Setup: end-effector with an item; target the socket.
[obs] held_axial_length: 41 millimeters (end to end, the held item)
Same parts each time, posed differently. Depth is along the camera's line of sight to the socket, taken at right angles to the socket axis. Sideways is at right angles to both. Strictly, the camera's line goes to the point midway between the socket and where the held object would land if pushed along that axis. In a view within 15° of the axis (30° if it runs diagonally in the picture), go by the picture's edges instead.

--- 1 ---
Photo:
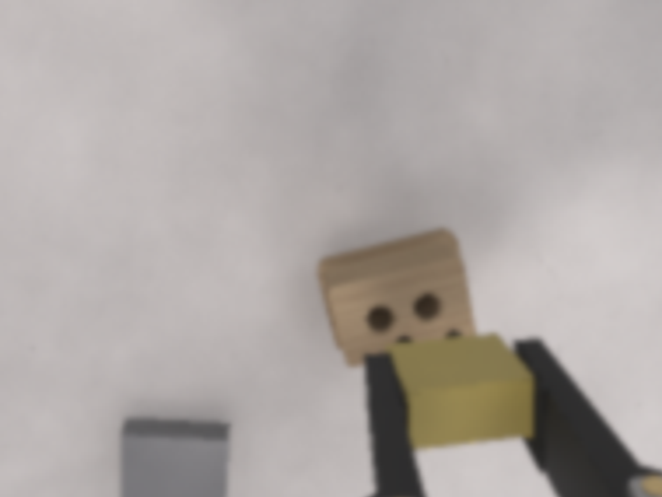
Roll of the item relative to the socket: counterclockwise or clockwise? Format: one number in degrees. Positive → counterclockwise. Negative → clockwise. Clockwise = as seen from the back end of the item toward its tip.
-9
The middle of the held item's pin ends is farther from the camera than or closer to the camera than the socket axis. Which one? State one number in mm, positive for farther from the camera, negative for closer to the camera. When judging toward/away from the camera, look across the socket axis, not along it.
5
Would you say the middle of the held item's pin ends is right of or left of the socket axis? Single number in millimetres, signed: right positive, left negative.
3
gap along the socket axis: 11 mm

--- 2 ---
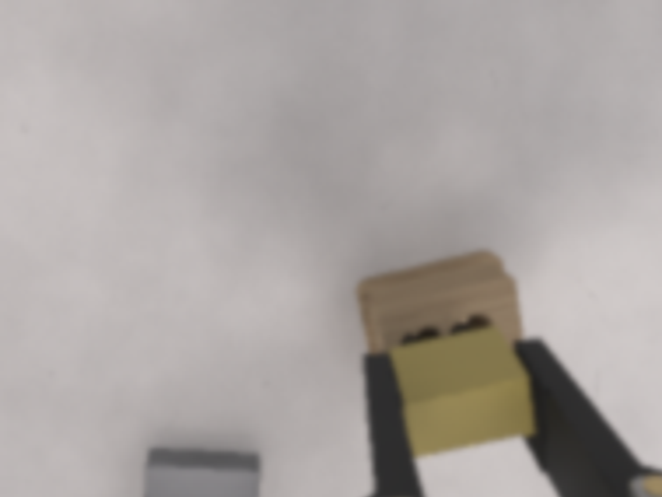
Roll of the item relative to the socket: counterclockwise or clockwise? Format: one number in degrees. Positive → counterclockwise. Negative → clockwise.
0
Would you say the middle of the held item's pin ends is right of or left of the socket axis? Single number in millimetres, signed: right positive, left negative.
-5
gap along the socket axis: 1 mm
